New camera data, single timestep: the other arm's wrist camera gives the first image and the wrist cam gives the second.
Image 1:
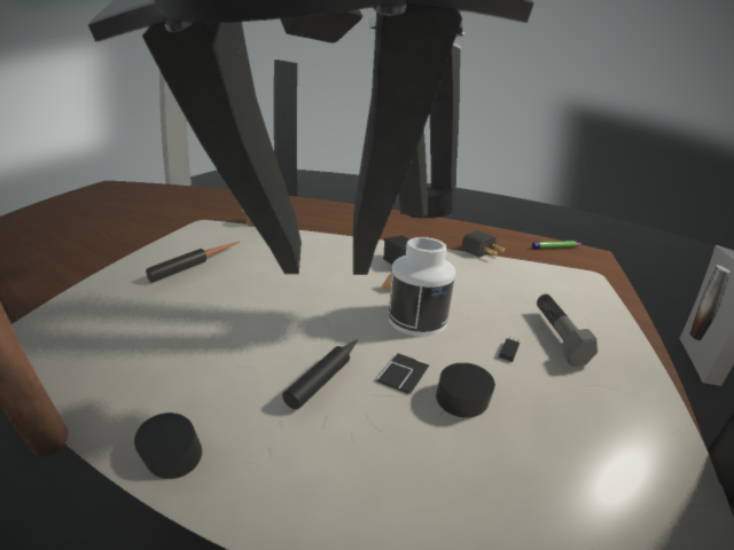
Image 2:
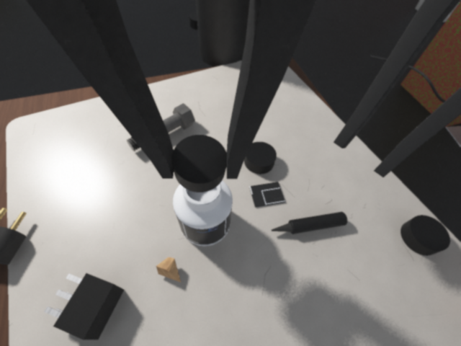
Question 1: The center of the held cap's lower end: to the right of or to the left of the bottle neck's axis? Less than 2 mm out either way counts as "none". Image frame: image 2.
none
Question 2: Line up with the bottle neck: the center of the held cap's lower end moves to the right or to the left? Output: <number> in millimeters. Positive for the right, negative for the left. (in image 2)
0.0
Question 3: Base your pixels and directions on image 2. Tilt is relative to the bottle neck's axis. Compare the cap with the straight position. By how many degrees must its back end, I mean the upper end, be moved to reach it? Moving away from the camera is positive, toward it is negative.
+8.7°
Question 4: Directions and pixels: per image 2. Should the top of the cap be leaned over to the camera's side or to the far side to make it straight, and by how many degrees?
To the far side, 8.7 degrees.
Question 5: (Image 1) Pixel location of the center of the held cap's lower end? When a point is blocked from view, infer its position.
(429, 212)
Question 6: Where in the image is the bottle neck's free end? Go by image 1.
(426, 244)
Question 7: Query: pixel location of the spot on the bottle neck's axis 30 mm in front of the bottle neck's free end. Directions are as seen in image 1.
(430, 204)
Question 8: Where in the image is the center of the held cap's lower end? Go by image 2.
(199, 168)
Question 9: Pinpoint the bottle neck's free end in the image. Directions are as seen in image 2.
(201, 187)
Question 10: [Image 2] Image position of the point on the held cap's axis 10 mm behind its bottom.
(199, 161)
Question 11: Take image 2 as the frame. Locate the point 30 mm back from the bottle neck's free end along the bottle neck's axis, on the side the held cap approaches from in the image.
(199, 163)
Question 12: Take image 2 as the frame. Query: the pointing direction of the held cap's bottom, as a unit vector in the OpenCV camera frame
[-0.10, 0.41, 0.90]
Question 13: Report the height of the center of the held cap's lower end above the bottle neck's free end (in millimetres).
24.5
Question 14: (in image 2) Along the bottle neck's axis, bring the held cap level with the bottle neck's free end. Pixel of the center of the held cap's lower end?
(201, 187)
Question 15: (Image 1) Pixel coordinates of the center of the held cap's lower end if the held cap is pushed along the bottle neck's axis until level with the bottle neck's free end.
(426, 244)
